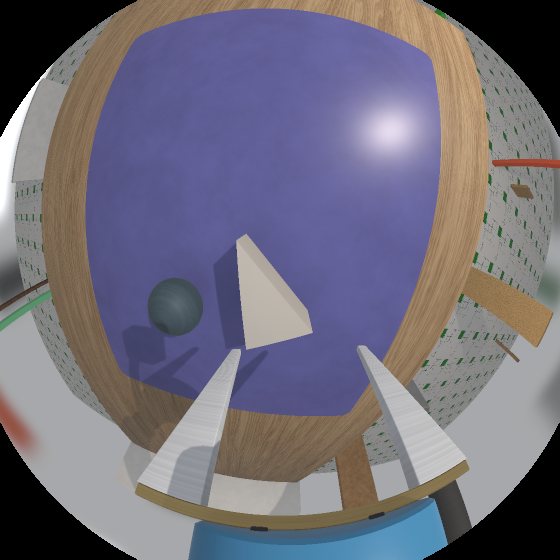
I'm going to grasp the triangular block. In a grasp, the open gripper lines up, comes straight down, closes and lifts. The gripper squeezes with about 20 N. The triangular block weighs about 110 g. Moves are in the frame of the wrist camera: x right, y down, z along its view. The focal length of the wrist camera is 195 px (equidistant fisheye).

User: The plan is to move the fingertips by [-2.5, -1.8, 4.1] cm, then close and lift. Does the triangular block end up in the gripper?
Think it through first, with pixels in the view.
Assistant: Open fingertips: [220, 311] and [309, 311]
Their height above the table: 4.4 cm
Way in: clear.
Between the pads: nothing. They close 0.3 cm short of it.
Answer: No
